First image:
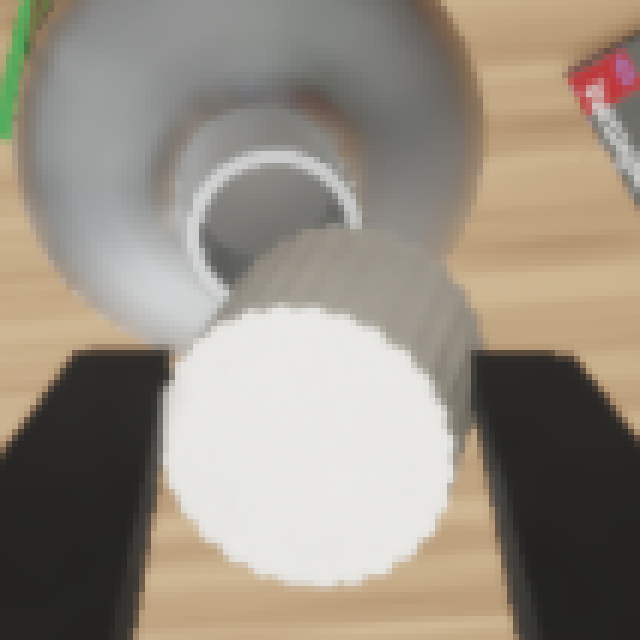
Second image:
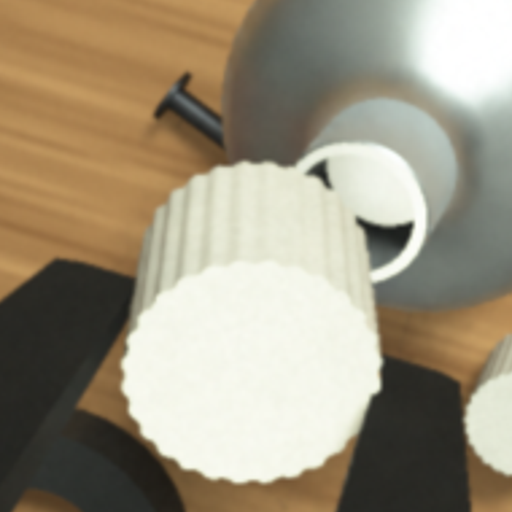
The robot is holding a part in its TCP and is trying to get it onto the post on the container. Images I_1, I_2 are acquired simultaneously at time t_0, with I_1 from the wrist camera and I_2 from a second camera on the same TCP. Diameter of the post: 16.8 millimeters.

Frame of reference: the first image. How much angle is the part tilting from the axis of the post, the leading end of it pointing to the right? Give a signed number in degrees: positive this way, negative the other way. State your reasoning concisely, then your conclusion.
Leading end at (352, 350)
20 mm back along its center line: (304, 444)
If it were straight, that would be at (386, 447)
The difference has a component of 77.3 px to the left
At about 14.08 px/mm, that's 77.3 / 14.08 = 5.5 mm
Its rear end leans asin(5.5 / 20) = 16° that way, so its leading end points to the right
=> +16
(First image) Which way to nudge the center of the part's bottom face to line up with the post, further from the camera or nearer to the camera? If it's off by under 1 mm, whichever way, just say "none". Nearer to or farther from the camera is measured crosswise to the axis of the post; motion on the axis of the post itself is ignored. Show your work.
The first image: leading end at (352, 350), post at (274, 234)
The second image: leading end at (255, 265), post at (353, 214)
Let g be the gap along the axis, d the offset away from the first image's camera, and s the offset to the right in the first image
s ≈ 3.3 mm
In the first image it looks 10.7 mm out along the axis: 0.3 g + 0.95 d - 0.03 s = 10.7
In the second image it looks 9.2 mm out along the axis: 0.4 g - 0.77 d + 0.5 s = 9.2
Solving: g = 25.3 mm, d = 3.4 mm
=> Nearer
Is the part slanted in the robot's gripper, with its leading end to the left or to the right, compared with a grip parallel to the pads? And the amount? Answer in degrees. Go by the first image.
11° right
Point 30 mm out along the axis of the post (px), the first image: (306, 344)
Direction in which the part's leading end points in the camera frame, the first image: [0.34, -0.22, 0.91]
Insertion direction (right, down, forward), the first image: [0.06, -0.22, 0.97]
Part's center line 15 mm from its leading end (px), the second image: (253, 342)
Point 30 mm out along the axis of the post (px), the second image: (276, 321)
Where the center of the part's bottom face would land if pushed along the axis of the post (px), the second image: (323, 181)
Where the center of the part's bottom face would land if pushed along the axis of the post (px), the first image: (319, 257)
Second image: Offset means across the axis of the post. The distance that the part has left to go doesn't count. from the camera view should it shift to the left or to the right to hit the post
to the right
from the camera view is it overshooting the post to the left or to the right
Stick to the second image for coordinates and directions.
to the left
